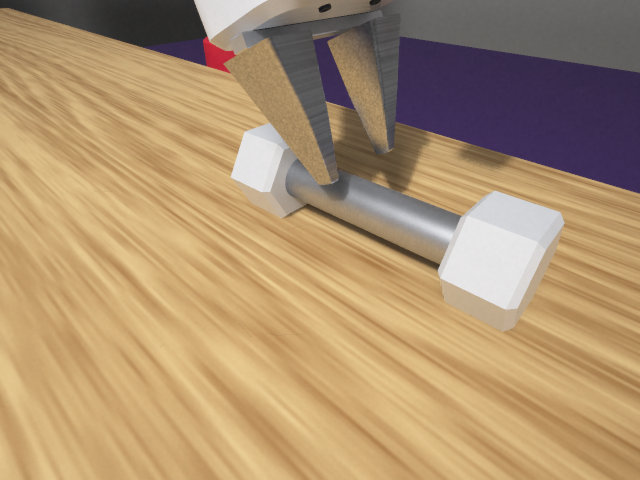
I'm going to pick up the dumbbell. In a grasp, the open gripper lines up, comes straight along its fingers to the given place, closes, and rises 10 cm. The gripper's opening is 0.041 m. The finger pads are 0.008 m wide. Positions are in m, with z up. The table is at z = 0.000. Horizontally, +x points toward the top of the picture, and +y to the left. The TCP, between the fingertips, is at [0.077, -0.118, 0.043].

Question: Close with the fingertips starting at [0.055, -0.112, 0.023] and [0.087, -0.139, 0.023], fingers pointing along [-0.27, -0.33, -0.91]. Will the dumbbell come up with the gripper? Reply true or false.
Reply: true
